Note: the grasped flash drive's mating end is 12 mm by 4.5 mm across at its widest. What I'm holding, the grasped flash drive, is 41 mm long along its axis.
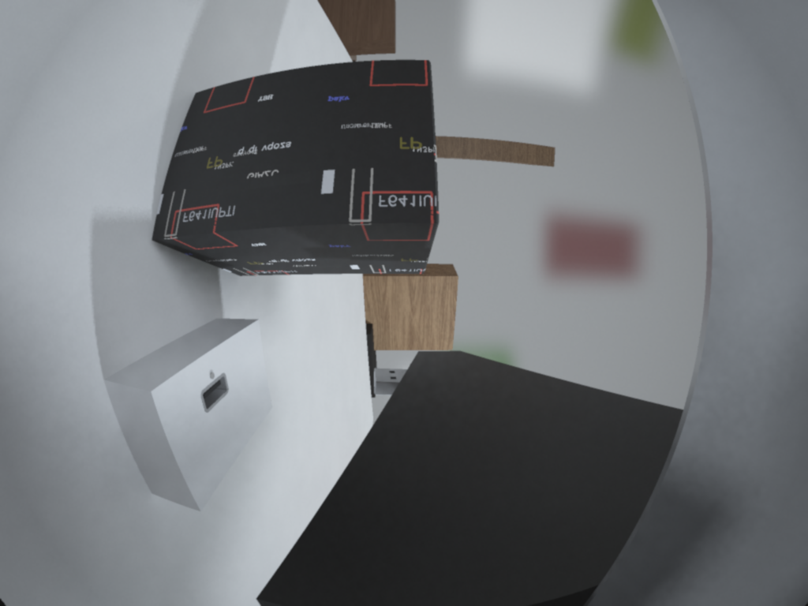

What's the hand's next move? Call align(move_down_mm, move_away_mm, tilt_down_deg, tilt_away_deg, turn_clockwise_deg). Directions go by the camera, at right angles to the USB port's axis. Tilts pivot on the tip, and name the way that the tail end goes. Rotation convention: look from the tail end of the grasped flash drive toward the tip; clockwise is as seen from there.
align(6.9, -19.1, -1, -8, -4)
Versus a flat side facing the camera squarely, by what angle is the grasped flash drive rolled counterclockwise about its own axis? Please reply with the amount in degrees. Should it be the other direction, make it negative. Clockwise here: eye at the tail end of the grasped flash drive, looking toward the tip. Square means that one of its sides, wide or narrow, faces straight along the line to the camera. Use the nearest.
23
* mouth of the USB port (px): [215, 392]
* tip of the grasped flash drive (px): [374, 380]
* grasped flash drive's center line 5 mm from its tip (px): [390, 381]
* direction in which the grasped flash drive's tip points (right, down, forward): [-0.99, -0.06, -0.13]
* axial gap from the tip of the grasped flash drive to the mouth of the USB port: 45.3 mm
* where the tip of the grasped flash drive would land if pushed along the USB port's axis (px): [246, 374]
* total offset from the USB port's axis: 20.3 mm
